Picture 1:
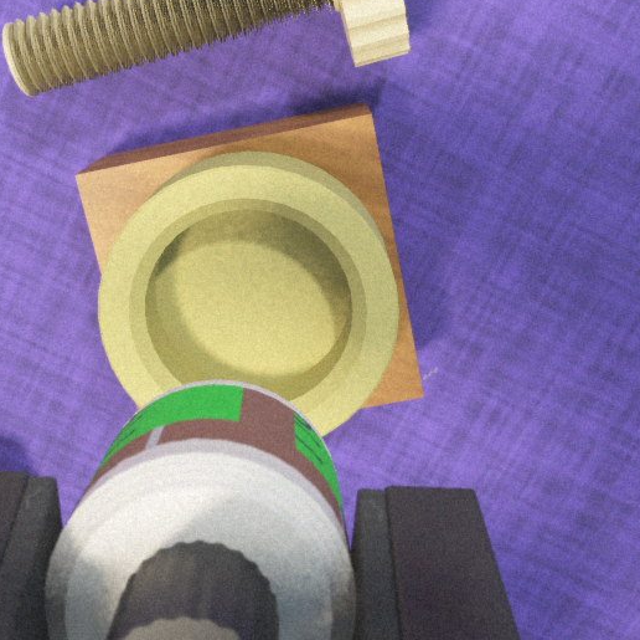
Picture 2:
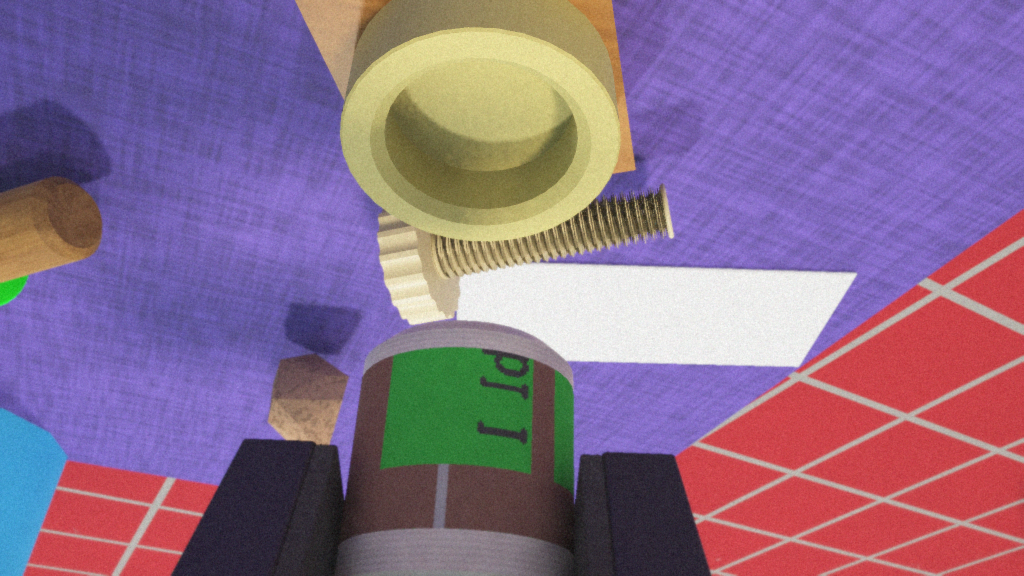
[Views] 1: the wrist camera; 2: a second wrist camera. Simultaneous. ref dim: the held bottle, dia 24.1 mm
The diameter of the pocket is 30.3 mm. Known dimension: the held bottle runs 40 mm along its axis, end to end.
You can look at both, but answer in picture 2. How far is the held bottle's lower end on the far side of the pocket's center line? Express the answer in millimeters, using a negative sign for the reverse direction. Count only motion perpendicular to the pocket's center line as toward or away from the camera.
-5.3
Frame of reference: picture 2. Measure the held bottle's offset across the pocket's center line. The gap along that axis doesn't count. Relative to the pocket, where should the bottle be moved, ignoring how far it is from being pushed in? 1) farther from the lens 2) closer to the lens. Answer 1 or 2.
1
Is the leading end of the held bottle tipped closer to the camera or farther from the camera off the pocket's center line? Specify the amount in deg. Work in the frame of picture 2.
Closer, 8°
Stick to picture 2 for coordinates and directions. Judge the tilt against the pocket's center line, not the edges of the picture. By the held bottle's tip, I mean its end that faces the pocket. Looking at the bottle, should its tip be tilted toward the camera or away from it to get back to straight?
away
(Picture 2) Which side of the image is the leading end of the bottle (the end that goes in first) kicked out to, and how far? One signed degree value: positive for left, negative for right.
-2°
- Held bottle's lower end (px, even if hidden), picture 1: [220, 489]
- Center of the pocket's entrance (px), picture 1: [247, 316]
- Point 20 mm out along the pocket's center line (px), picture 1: [236, 365]
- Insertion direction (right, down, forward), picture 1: [0.04, -0.26, 0.96]
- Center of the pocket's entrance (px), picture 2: [481, 150]
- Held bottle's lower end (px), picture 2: [470, 359]
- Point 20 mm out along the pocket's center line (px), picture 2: [478, 247]
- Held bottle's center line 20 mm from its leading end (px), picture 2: [458, 534]
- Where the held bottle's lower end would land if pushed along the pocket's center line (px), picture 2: [478, 124]
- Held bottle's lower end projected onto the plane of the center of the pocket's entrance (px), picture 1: [248, 351]
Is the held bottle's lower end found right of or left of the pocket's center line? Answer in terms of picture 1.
Right
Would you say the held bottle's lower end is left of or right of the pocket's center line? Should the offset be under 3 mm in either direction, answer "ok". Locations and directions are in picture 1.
ok
